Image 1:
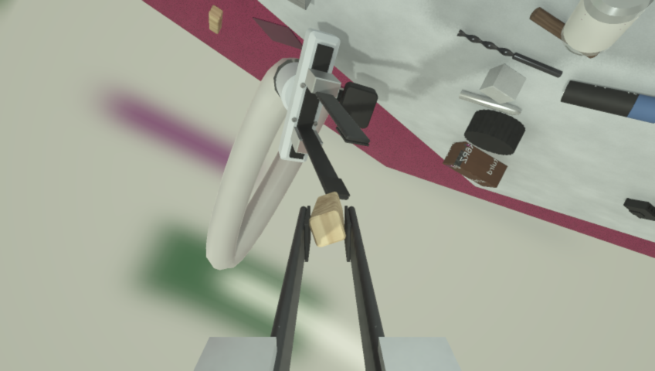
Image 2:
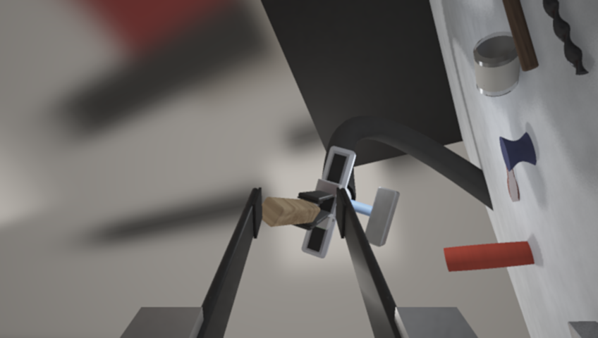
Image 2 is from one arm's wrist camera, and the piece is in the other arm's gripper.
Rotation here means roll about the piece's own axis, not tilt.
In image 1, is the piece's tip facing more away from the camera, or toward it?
Away

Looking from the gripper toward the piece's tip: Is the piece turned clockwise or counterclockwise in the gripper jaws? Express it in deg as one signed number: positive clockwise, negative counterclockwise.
-18
